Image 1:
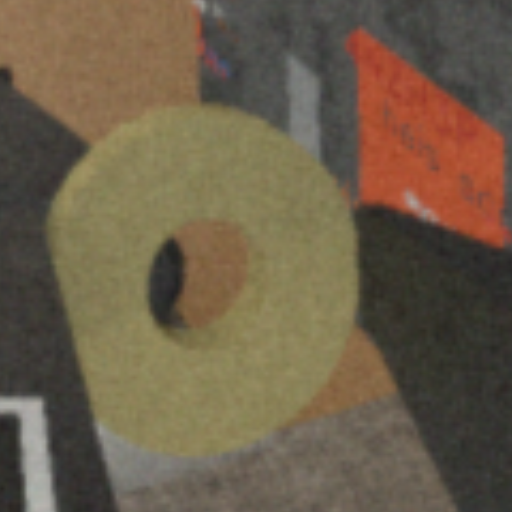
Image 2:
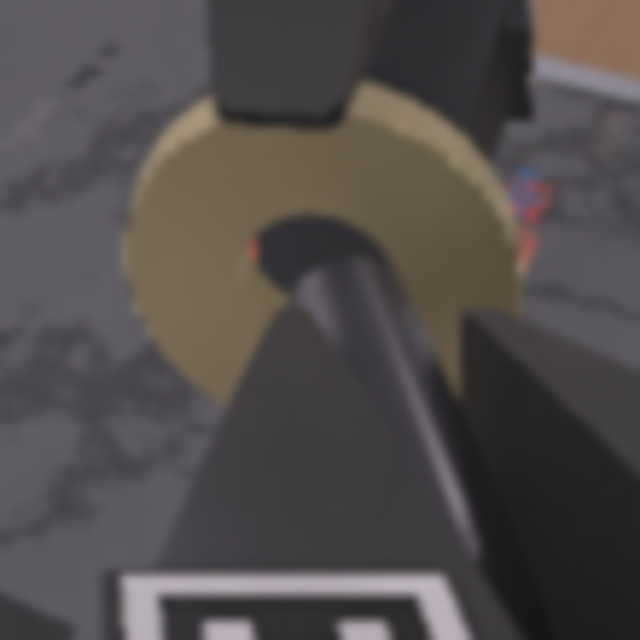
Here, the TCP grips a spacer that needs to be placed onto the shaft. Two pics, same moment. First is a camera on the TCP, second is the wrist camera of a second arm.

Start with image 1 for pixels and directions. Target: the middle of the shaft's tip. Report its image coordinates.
(141, 269)

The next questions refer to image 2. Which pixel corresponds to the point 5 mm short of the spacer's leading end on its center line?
(321, 247)

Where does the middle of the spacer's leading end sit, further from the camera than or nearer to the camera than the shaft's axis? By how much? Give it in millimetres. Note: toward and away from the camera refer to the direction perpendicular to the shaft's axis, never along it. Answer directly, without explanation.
further, 5 mm

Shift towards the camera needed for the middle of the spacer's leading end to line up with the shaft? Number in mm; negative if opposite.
+5

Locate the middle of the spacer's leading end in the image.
(318, 279)

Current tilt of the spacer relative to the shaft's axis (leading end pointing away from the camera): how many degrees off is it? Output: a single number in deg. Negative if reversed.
-11

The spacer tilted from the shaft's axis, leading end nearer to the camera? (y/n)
yes

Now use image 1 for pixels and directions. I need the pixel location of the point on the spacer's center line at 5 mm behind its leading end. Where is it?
(206, 282)

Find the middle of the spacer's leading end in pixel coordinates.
(190, 265)

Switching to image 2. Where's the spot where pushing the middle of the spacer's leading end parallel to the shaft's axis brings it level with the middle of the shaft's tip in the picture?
(338, 335)

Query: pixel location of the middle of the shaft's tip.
(341, 296)

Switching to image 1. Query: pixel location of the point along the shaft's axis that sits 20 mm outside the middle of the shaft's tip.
(176, 281)

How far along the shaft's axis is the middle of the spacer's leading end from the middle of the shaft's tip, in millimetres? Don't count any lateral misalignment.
7 mm

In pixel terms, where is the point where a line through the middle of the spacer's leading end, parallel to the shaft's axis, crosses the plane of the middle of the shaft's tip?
(177, 262)

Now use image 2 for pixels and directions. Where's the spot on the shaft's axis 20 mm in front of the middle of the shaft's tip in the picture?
(288, 156)

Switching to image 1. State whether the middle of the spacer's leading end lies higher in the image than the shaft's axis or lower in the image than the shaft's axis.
higher

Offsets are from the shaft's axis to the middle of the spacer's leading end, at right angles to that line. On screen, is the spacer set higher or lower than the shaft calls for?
higher

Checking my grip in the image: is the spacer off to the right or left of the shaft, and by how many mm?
Right, 5 mm

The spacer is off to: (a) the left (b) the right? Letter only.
b
